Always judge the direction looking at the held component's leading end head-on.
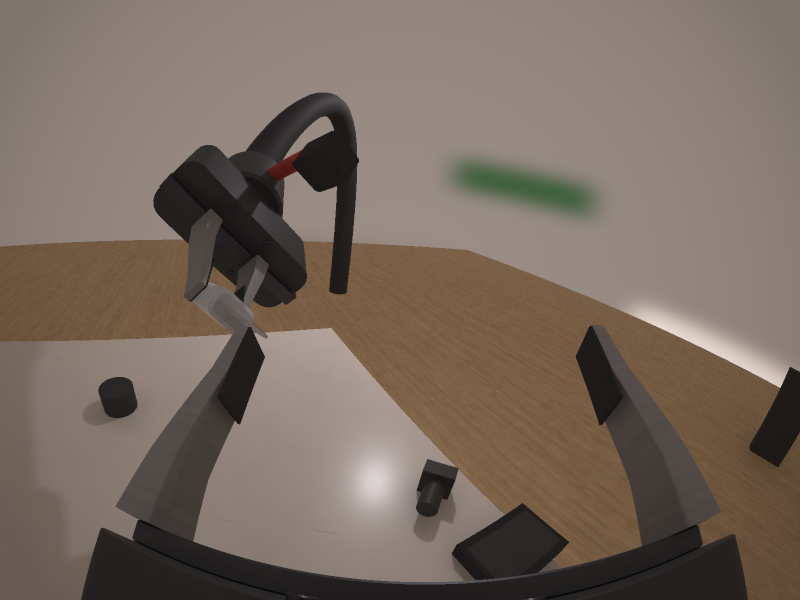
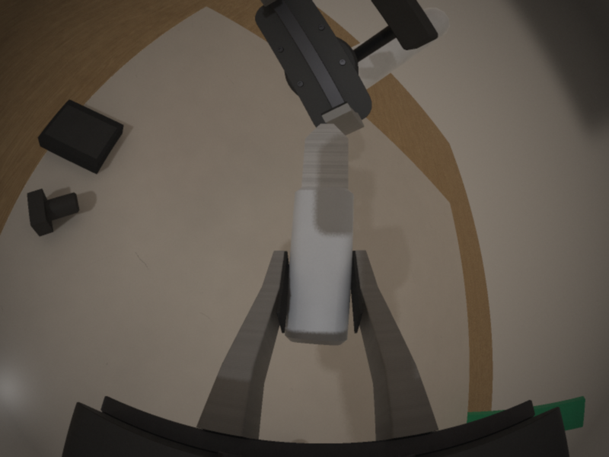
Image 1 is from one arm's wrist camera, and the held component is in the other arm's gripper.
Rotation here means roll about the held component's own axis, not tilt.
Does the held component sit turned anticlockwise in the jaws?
No
